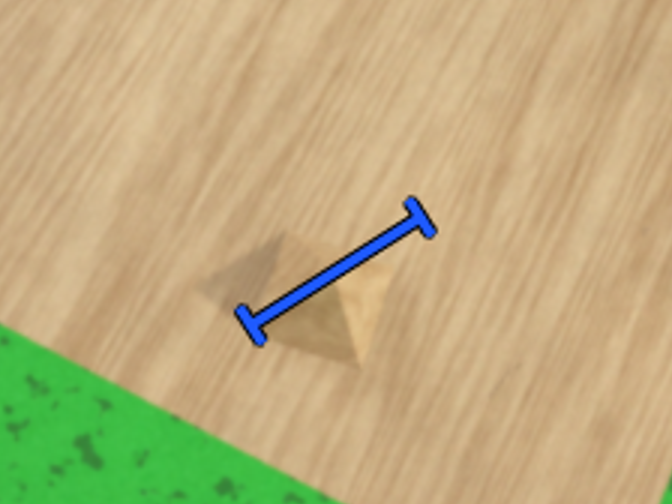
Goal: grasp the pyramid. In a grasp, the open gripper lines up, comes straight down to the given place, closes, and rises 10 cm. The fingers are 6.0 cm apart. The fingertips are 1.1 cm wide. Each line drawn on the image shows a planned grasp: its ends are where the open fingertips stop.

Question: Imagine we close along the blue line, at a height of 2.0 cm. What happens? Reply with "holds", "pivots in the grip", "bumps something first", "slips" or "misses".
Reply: slips
